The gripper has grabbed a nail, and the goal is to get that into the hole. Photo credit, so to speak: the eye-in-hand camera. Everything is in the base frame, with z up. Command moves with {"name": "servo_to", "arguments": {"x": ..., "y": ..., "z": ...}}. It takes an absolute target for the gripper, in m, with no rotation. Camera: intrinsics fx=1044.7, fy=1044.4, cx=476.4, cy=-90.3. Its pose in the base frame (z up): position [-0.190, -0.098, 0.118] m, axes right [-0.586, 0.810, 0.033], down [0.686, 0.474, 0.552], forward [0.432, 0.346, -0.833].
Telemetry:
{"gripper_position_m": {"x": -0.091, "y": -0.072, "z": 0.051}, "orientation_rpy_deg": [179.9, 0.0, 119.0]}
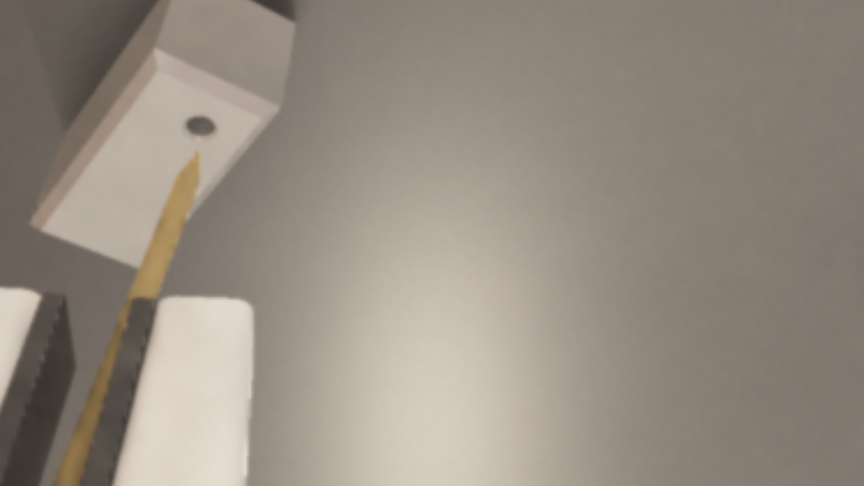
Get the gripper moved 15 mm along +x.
{"name": "servo_to", "arguments": {"x": -0.076, "y": -0.072, "z": 0.051}}
